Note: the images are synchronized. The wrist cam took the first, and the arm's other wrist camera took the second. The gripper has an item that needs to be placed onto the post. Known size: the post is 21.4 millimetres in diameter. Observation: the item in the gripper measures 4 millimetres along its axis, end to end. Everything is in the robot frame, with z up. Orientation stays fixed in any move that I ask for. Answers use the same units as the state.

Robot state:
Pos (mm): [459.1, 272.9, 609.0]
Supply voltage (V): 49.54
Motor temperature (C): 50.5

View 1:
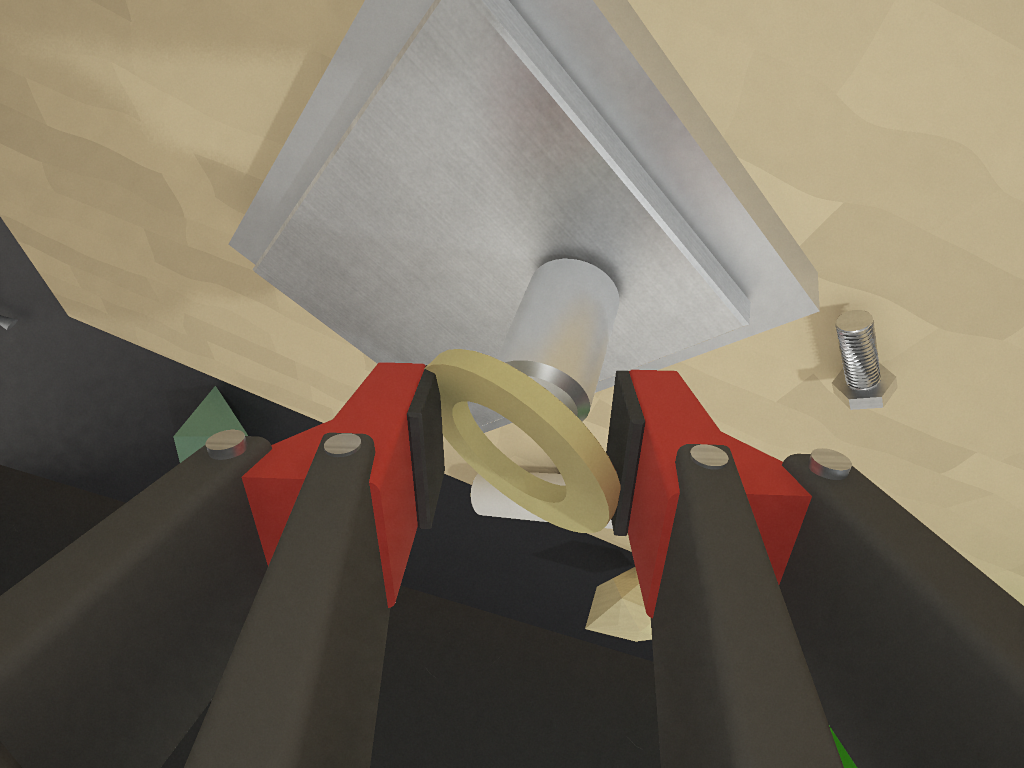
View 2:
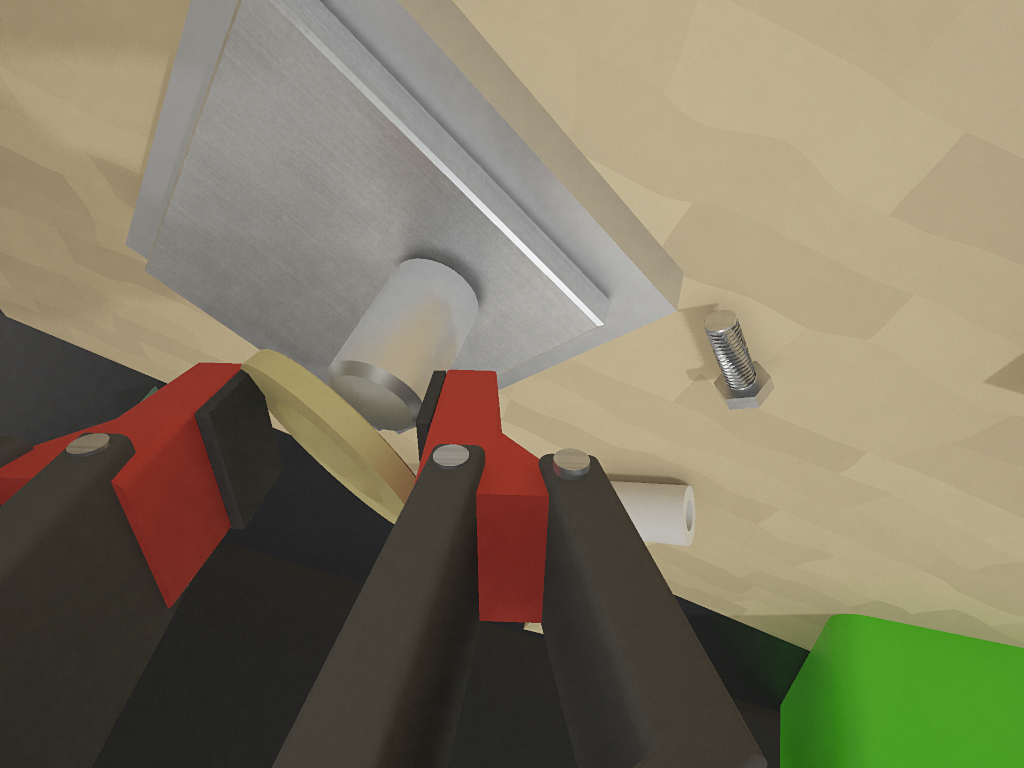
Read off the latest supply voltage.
49.54 V
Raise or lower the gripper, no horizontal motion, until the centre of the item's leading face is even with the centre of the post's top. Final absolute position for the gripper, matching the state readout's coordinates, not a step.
[459.1, 272.9, 600.0]
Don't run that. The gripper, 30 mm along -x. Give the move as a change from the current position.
[-30.0, 0.0, 0.0]
